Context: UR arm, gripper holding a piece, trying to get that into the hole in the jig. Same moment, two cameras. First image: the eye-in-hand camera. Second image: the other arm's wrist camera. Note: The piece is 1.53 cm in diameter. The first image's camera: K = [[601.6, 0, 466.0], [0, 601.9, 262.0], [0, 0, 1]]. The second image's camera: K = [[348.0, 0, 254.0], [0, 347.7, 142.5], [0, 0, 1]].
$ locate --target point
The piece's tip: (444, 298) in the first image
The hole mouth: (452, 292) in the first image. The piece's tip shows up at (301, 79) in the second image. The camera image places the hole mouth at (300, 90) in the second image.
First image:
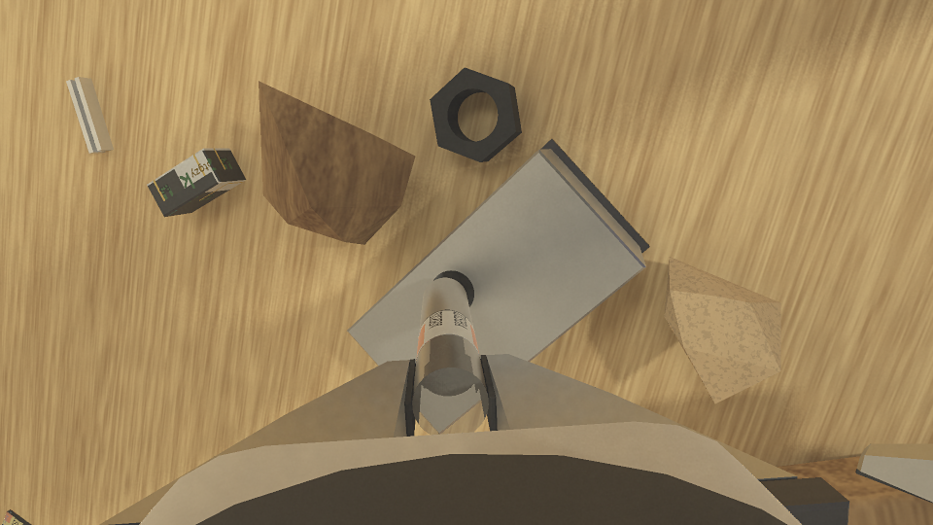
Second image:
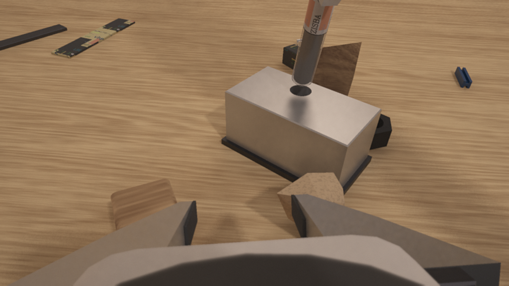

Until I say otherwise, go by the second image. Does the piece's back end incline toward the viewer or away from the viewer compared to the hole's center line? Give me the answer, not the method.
toward
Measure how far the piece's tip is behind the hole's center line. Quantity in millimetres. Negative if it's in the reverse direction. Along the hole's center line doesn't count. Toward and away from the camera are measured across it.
0
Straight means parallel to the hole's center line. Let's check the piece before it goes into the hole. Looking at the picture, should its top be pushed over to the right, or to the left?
Left
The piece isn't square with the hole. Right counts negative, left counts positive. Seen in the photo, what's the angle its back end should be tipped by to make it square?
6°
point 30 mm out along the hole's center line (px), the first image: (428, 314)
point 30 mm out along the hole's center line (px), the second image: (305, 52)
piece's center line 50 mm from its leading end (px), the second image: (317, 20)
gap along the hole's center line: 9 mm
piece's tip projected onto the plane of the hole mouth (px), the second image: (300, 90)
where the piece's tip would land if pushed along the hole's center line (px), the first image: (451, 292)
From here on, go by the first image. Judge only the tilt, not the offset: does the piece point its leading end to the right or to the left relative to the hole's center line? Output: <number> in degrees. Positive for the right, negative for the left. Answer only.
-16
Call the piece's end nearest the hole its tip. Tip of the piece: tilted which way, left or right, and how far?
16° to the left
